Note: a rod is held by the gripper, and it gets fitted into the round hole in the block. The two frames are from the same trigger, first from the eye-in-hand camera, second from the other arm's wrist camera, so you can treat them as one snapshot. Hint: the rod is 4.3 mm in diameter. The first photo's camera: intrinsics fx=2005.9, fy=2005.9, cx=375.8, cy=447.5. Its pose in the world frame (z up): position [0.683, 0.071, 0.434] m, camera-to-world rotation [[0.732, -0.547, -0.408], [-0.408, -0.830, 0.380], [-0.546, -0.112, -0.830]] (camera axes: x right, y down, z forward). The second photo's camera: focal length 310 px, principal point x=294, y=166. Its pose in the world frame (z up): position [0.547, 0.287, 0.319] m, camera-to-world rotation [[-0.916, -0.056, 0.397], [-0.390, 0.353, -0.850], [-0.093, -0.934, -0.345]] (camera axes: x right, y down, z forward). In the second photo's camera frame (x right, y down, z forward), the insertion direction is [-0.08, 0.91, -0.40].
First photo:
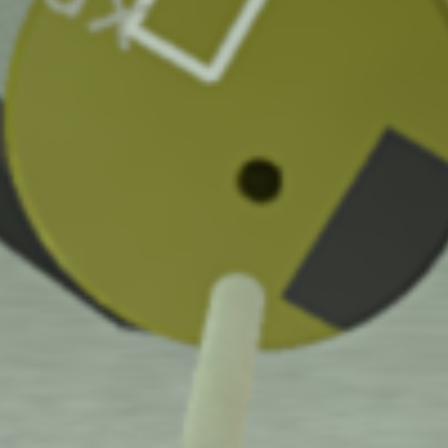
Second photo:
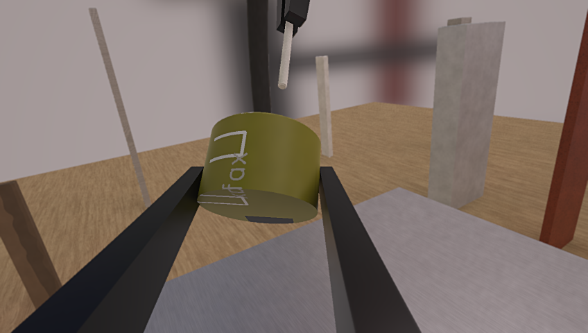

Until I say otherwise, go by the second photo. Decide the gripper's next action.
It's lined up and straight, so guide it straight in.
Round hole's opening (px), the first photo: x=260, y=181
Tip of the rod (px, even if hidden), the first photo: x=238, y=295
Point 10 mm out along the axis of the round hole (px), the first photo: x=254, y=214
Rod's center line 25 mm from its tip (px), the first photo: x=216, y=418
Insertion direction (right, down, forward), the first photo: [0.00, -0.42, 0.91]
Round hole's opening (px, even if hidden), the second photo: x=275, y=145
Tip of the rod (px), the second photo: x=282, y=87
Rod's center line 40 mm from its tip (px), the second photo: x=289, y=26
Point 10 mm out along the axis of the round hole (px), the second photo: x=277, y=125
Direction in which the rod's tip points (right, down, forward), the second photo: [-0.08, 0.91, -0.40]
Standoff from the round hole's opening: 32 mm
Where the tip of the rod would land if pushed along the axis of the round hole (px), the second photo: x=275, y=145
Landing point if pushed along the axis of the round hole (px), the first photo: x=259, y=181

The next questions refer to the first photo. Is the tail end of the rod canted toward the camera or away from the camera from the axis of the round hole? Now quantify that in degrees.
0°
